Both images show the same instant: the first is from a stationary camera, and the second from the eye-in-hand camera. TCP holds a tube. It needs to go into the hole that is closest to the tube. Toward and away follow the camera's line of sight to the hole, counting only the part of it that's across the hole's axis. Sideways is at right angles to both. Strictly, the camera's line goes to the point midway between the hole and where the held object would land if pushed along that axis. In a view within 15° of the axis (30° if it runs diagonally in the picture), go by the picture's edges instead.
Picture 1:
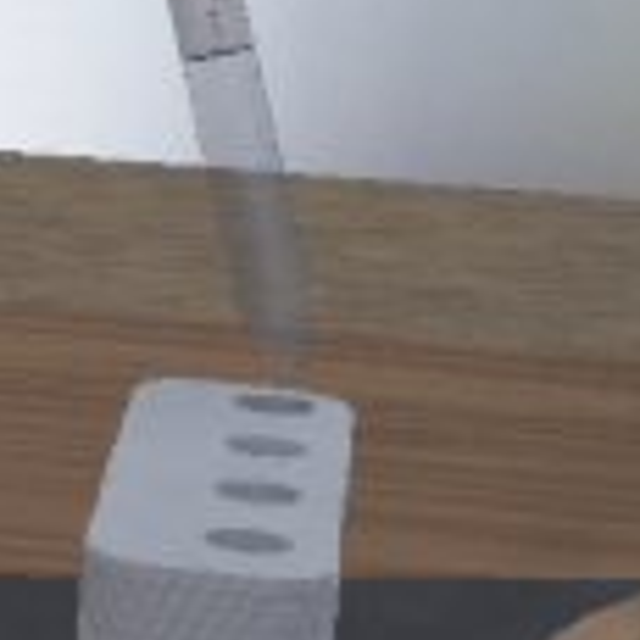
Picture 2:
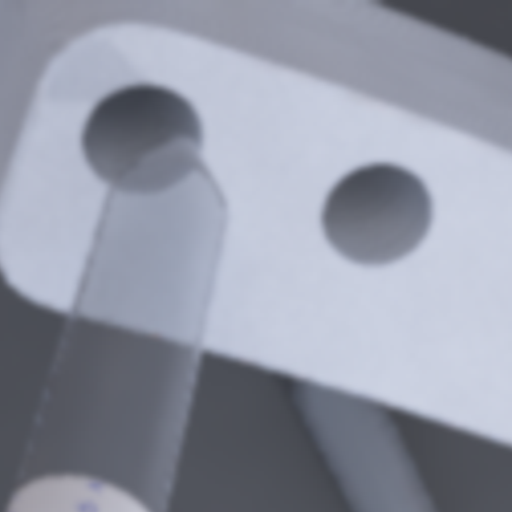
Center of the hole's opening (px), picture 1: (274, 404)
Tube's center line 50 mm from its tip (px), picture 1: (216, 47)
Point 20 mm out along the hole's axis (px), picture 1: (286, 273)

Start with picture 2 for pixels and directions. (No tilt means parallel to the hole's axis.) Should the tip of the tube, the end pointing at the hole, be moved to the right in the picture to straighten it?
No
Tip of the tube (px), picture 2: (182, 148)
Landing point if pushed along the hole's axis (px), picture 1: (288, 409)

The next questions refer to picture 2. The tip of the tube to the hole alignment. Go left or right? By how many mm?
Left, 3 mm

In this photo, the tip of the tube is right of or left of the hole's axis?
Right
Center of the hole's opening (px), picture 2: (143, 139)
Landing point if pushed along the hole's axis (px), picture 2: (172, 128)

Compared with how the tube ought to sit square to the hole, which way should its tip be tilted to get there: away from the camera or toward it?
Away from the camera
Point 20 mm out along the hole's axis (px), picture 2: (184, 229)
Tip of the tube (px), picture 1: (291, 376)
